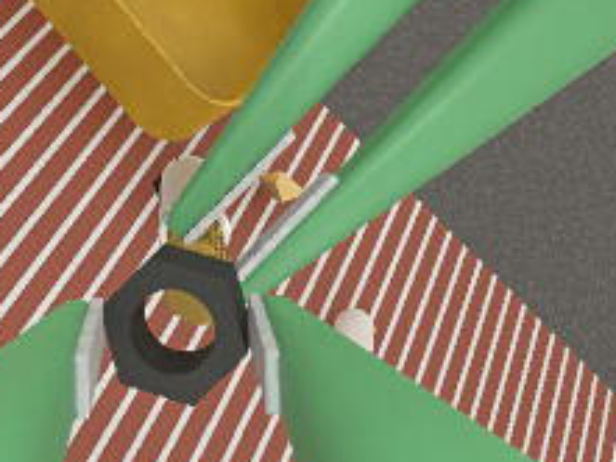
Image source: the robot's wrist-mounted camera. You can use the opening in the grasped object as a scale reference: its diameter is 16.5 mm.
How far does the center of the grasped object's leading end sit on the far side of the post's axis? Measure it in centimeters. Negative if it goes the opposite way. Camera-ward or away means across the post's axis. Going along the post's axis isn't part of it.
0.06
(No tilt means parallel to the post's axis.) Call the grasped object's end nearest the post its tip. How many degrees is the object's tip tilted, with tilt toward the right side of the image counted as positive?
10°
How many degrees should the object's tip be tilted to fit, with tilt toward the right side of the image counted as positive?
-10°
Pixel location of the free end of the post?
(200, 290)
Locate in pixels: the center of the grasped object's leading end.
(184, 311)
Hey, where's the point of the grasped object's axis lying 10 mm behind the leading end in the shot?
(175, 326)
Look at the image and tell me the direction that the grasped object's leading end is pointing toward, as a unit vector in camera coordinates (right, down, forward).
[0.17, -0.06, 0.98]
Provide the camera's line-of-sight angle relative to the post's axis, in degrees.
15°
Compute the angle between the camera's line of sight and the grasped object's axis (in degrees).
19°
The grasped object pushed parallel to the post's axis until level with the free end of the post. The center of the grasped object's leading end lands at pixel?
(183, 294)
